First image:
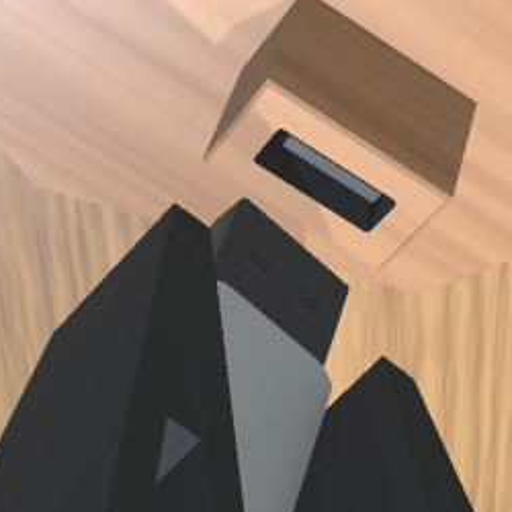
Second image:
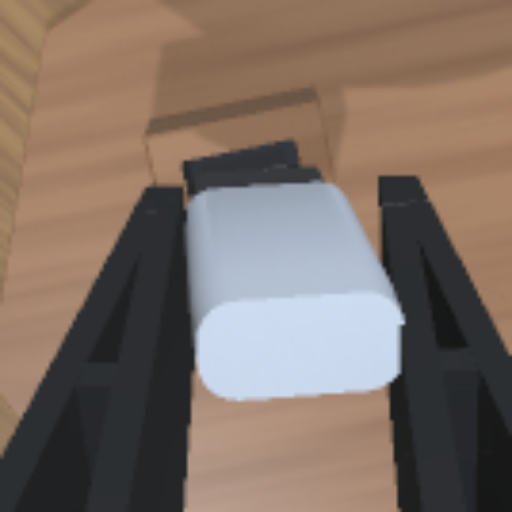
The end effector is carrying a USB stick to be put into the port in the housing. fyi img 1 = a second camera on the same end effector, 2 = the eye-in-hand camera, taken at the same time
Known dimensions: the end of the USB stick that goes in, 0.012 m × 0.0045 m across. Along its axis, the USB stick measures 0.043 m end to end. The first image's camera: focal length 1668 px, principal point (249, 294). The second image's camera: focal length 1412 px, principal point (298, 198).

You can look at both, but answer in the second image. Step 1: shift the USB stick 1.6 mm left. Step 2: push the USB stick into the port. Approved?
No. Swing the USB stick's tail end 3.4 deg left and 3.8 deg up in the image, pivoting on its tip. Roll it 8.8 deg counterclockwise, as seen from its tail end. Then make that move, and push it straight in.
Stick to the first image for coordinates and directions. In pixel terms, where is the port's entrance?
(324, 181)
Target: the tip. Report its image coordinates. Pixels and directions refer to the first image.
(281, 254)
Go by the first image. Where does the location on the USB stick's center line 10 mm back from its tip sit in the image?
(252, 330)
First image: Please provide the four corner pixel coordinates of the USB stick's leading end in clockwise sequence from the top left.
(211, 222), (245, 193), (352, 286), (316, 312)
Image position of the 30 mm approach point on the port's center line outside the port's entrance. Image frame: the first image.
(238, 431)
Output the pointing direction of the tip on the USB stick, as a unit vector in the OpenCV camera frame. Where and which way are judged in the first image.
[0.25, -0.61, 0.76]
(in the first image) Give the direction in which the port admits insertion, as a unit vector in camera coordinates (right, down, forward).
[0.25, -0.67, 0.70]
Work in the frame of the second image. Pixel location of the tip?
(258, 191)
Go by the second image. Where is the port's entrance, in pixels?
(242, 172)
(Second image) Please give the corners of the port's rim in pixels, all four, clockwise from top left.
(180, 161), (295, 138), (304, 183), (190, 206)
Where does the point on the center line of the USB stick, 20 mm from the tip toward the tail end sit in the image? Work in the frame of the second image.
(274, 249)
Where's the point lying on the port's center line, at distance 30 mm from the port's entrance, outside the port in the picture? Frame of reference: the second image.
(242, 232)
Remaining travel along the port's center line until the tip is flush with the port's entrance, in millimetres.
11.2 mm
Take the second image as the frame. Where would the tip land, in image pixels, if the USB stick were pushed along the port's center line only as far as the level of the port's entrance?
(257, 171)
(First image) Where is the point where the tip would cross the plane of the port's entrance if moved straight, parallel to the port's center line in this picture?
(311, 170)
